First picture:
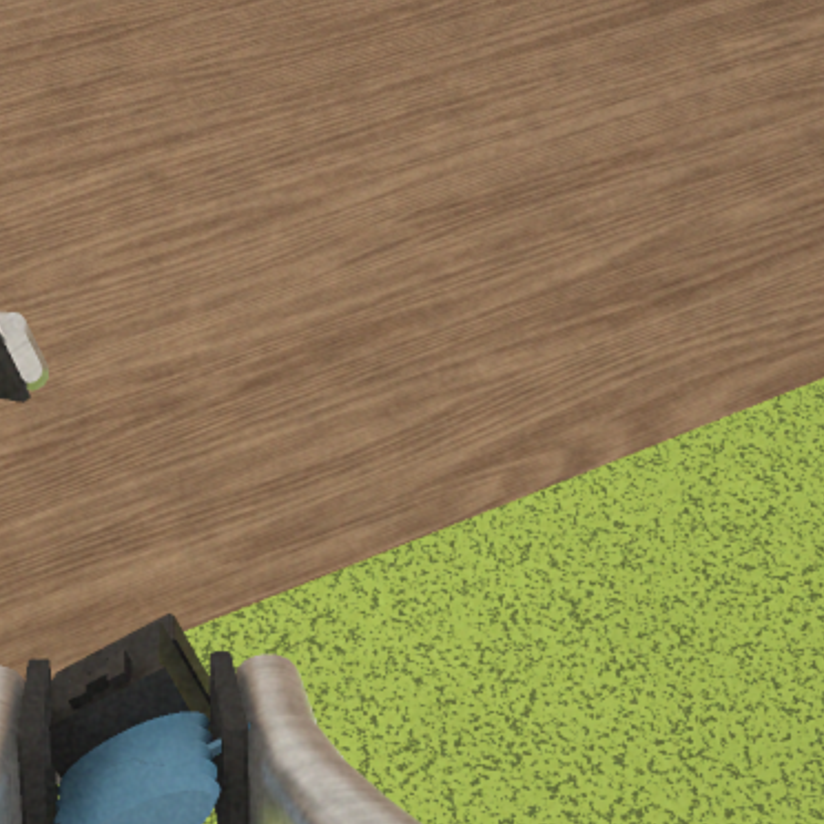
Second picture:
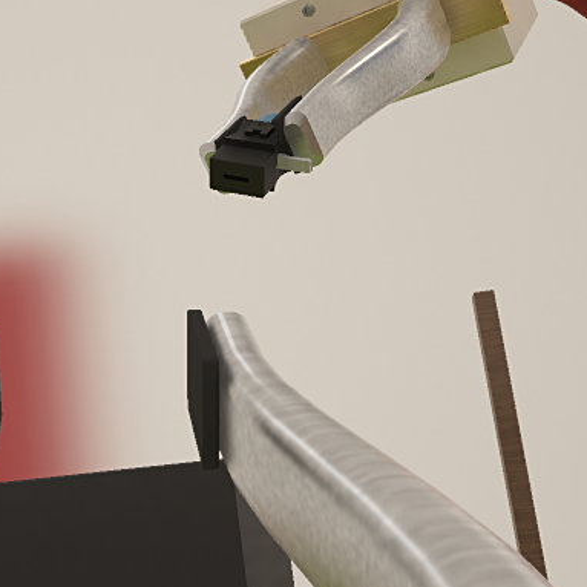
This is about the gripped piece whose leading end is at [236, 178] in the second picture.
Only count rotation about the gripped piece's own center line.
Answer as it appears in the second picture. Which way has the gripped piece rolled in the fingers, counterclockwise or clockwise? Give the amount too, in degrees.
Clockwise, 26.9°
